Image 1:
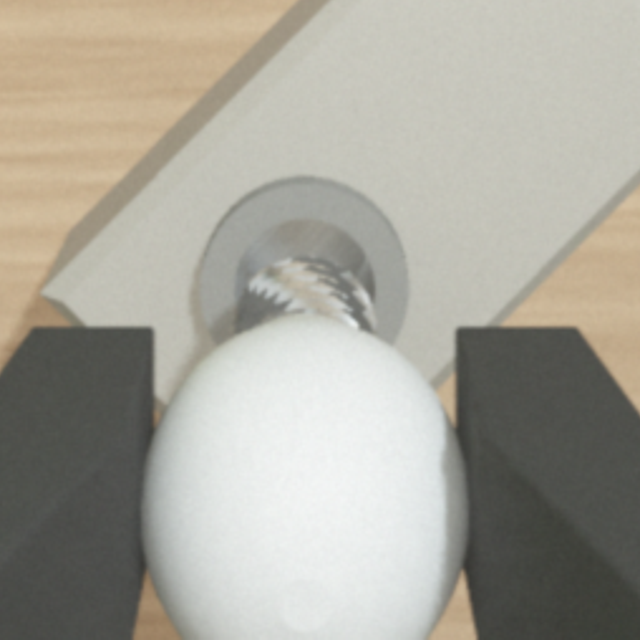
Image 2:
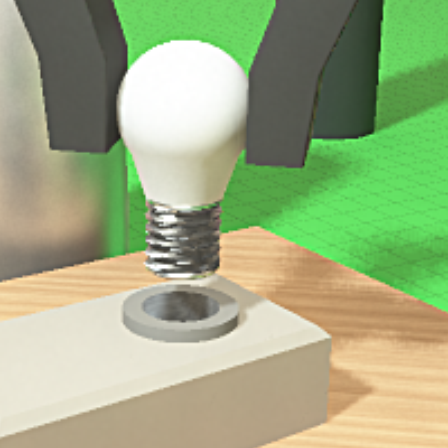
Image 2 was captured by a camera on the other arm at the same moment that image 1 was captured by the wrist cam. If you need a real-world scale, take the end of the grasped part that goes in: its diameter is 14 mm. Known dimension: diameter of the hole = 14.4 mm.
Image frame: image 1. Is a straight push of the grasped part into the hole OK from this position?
Yes. It's lined up and straight, so push it straight in.
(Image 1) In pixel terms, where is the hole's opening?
(304, 289)
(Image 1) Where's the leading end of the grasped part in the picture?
(304, 323)
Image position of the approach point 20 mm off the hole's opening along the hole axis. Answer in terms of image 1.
(304, 385)
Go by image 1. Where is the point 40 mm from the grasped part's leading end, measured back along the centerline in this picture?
(305, 590)
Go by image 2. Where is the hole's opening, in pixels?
(180, 306)
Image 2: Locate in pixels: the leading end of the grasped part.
(182, 267)
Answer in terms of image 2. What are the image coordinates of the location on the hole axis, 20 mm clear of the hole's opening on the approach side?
(183, 202)
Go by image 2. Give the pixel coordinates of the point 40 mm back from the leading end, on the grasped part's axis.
(187, 50)
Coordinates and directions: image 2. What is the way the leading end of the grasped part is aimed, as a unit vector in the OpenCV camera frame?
[-0.04, 0.96, 0.28]
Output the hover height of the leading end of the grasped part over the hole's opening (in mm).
7.6 mm
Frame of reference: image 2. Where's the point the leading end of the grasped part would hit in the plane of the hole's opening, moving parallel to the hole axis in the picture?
(181, 306)
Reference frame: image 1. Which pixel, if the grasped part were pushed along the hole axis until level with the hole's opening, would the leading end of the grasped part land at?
(304, 290)
